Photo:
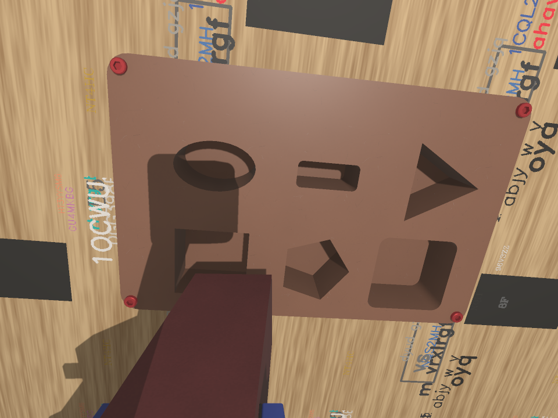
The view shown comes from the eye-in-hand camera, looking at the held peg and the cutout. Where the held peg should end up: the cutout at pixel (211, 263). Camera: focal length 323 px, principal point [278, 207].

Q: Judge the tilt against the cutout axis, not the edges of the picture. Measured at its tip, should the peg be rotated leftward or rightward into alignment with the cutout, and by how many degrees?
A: Leftward, 6°
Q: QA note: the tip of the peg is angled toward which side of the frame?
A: Right
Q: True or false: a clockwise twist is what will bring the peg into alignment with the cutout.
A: True
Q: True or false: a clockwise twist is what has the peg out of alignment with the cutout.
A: False
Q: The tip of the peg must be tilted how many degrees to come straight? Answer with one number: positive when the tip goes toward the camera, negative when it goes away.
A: +4°
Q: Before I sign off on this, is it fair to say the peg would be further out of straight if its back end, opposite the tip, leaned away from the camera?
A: No
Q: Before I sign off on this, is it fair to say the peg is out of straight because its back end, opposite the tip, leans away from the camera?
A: No
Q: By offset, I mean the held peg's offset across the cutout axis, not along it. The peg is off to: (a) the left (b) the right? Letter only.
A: b
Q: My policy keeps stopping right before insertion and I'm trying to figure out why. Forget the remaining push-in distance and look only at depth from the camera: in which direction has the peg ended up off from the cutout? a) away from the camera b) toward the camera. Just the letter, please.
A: a
